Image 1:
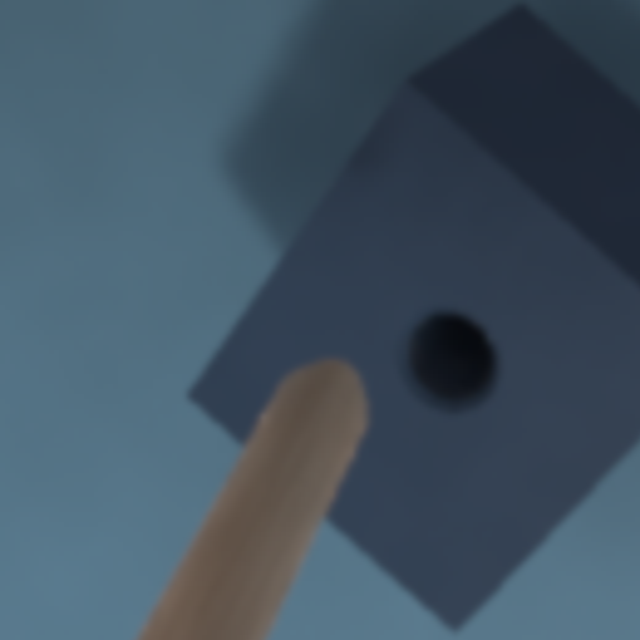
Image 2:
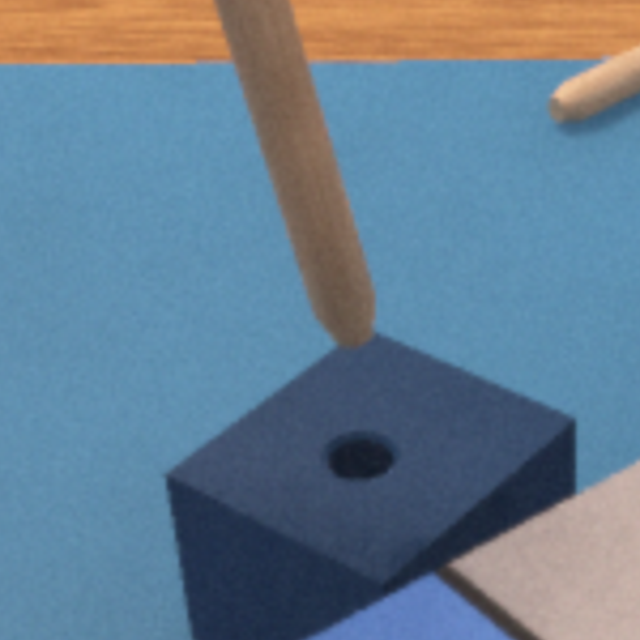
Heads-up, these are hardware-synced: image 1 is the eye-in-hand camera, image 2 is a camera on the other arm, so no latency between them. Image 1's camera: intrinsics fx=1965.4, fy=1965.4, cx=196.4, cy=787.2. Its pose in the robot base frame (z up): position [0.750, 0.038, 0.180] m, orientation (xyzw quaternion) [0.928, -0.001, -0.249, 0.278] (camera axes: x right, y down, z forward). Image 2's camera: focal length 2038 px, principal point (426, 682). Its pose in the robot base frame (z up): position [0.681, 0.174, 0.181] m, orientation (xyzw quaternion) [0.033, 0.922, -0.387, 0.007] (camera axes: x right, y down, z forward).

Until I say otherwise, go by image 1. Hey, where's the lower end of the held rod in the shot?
(333, 385)
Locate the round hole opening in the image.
(447, 360)
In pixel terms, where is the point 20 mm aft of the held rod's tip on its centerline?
(270, 508)
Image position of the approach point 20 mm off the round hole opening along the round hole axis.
(354, 450)
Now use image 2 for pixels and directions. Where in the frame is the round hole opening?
(360, 455)
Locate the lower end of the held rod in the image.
(354, 337)
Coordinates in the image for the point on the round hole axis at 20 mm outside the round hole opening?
(349, 317)
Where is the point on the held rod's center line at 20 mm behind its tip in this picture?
(306, 178)
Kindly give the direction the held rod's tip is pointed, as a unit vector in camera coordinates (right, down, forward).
[0.23, 0.73, 0.64]
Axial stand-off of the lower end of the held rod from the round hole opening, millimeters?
21.4 mm
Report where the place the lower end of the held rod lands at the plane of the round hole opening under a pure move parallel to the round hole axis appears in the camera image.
(365, 486)
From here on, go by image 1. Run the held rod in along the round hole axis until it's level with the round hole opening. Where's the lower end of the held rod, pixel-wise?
(436, 293)
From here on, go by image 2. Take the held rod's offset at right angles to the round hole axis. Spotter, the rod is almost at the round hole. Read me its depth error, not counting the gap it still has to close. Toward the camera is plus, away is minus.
+6.0 mm
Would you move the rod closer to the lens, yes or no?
No
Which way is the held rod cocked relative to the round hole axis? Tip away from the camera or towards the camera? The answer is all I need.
Towards
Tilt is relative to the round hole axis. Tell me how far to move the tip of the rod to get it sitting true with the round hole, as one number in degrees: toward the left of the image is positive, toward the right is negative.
11°
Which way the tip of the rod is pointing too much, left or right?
It points too much to the right.
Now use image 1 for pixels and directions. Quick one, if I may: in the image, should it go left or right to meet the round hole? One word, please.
right
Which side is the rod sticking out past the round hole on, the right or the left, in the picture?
left
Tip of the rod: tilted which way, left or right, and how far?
12° to the left
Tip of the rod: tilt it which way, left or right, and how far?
12° to the right
